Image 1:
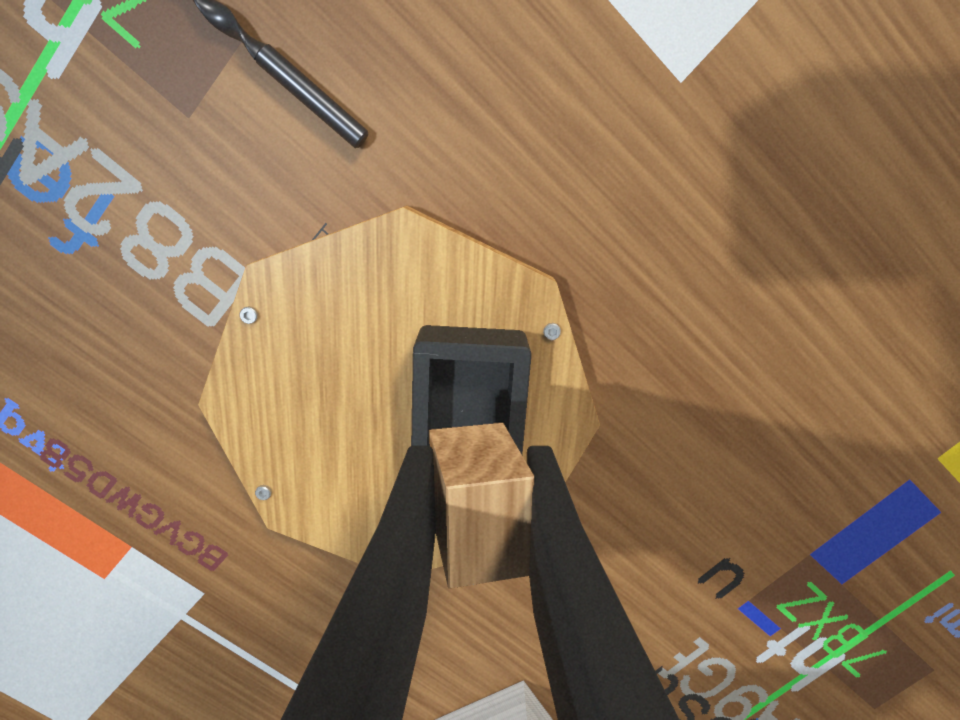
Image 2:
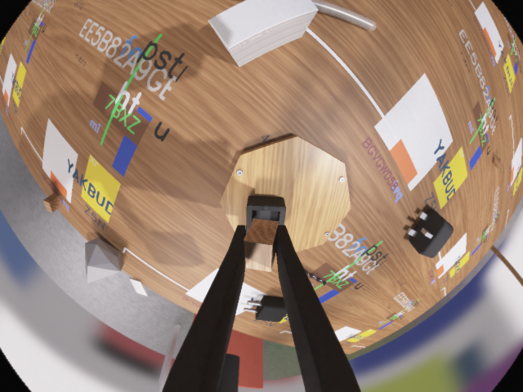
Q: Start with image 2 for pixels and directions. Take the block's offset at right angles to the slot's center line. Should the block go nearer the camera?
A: No
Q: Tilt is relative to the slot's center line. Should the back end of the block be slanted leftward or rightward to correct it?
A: It should be slanted rightward.
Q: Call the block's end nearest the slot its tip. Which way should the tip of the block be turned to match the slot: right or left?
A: Left
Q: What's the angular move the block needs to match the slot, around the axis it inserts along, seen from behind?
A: 3 degrees clockwise
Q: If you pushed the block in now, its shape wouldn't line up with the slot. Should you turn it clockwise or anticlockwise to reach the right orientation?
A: Turn it clockwise.
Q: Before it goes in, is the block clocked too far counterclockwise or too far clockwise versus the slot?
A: counterclockwise
